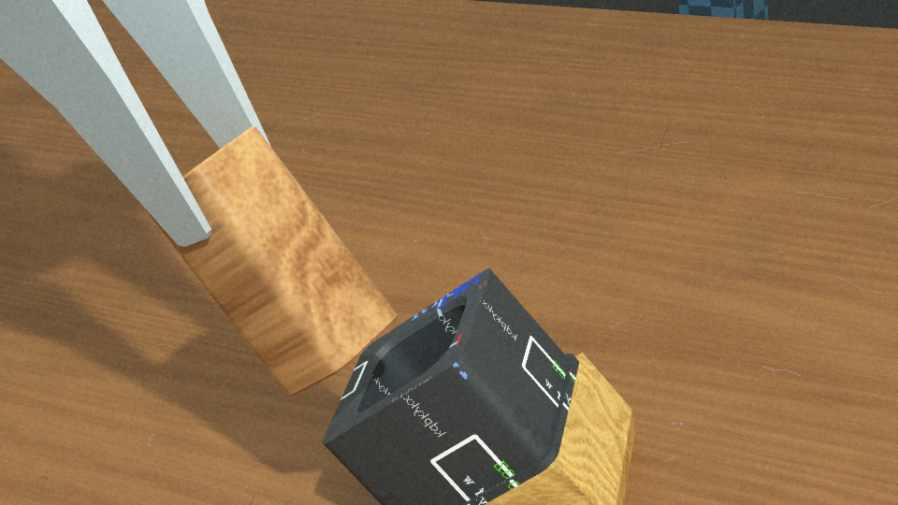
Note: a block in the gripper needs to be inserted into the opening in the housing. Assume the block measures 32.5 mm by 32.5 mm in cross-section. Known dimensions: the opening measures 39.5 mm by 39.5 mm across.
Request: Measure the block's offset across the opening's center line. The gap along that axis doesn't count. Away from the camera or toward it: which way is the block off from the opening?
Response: toward
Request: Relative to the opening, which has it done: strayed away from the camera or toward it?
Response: toward
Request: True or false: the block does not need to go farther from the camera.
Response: False
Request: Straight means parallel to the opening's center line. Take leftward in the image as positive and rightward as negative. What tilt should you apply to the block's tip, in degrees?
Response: -5°
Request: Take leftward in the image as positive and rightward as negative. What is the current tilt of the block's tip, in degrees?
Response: 5°
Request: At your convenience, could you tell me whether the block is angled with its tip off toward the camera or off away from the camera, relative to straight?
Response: Toward
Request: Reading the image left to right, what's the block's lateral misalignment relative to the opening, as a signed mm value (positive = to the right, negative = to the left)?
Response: -15.1 mm
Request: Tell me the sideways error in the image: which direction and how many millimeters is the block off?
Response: Left, 15.1 mm
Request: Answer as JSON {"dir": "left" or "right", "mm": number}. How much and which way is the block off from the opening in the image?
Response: {"dir": "left", "mm": 15.1}
